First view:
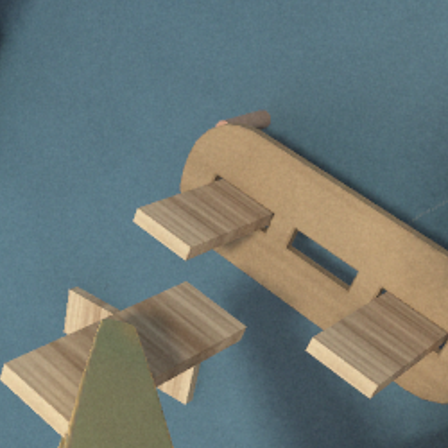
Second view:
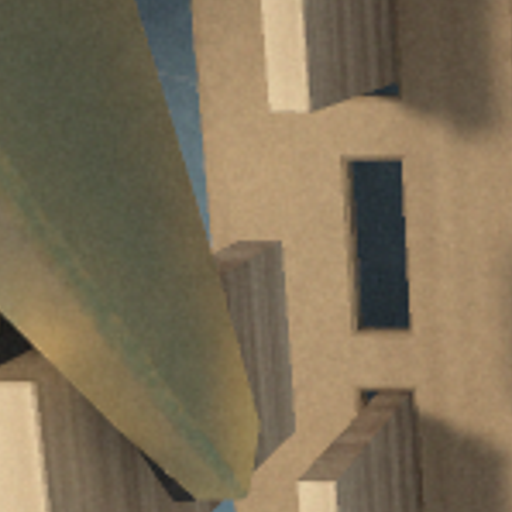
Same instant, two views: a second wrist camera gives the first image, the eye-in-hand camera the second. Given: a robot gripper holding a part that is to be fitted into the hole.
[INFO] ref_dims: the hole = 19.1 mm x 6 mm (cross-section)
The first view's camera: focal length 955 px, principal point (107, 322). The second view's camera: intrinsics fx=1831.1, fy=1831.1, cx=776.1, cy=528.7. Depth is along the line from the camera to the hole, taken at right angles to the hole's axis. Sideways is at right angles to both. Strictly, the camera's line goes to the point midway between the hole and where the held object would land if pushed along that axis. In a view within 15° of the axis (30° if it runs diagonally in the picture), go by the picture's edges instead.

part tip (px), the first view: (213, 310)
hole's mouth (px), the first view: (320, 260)
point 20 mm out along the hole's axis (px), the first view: (276, 282)
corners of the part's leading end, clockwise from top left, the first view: (186, 280), (247, 326), (240, 340), (181, 294)
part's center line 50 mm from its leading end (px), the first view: (48, 393)
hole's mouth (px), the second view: (378, 247)
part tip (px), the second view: (268, 336)
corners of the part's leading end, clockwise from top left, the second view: (239, 240), (282, 240), (296, 430), (254, 429)
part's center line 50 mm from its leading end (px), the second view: (43, 502)
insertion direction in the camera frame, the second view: [0.01, -0.31, 0.95]
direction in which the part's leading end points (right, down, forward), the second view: [0.01, -0.30, 0.95]
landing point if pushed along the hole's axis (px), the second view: (376, 254)
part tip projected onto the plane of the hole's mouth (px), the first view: (317, 257)
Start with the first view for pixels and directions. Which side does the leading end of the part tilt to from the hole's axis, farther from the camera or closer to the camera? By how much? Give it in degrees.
0°
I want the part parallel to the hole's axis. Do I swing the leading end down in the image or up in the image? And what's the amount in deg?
0°
